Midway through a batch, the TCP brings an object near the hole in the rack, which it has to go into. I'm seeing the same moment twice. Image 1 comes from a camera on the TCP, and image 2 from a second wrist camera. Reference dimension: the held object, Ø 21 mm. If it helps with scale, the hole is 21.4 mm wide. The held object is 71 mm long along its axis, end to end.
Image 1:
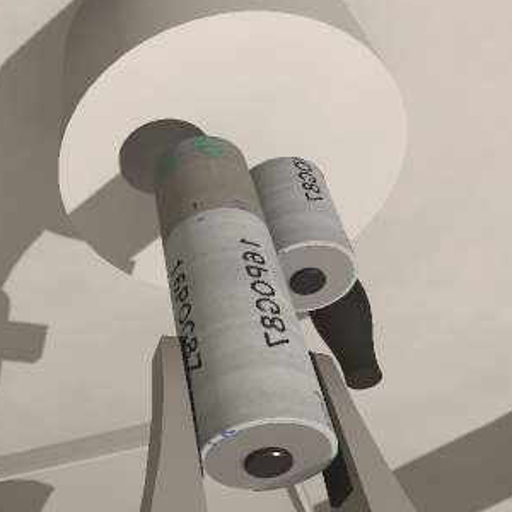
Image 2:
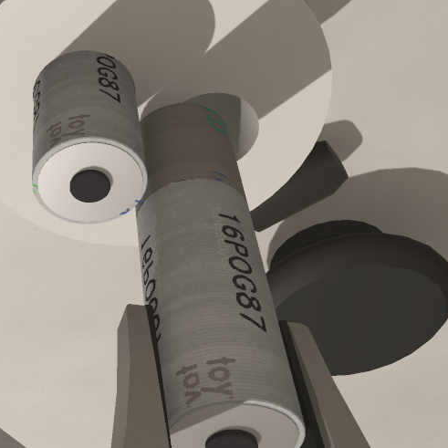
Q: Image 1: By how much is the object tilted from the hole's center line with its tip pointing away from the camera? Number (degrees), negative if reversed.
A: -1
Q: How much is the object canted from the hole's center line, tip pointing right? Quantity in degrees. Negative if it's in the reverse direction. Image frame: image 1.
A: -1
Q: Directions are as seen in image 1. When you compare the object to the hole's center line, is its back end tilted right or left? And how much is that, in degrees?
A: 1° right
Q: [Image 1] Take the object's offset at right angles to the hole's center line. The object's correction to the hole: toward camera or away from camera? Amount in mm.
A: Toward camera, 2.5 mm.
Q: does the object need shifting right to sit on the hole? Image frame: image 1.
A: no
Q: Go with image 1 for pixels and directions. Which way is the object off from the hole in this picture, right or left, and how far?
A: Right, 6.8 mm
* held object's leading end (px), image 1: (199, 173)
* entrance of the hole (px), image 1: (165, 158)
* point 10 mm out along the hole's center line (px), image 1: (169, 186)
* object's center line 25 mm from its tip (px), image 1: (217, 251)
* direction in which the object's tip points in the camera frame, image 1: [-0.03, -0.68, 0.73]
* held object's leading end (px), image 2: (179, 142)
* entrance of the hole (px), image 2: (209, 133)
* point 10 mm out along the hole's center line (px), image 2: (217, 162)
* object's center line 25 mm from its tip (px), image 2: (193, 224)
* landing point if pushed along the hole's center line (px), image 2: (176, 130)
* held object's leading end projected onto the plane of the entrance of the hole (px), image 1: (196, 162)
